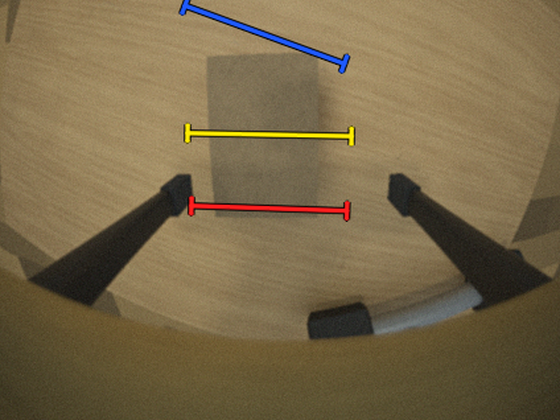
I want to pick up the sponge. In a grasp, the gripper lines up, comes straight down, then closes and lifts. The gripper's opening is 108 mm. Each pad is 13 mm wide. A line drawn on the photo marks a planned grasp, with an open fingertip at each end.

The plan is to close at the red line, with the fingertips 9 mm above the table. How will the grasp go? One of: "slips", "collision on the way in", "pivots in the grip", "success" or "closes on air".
success
